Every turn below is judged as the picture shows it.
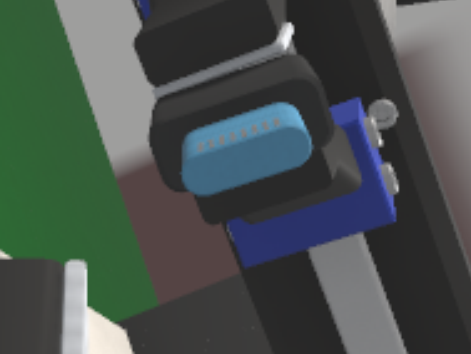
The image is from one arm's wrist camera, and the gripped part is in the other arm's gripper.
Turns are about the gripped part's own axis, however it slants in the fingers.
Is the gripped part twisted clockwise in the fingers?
Yes
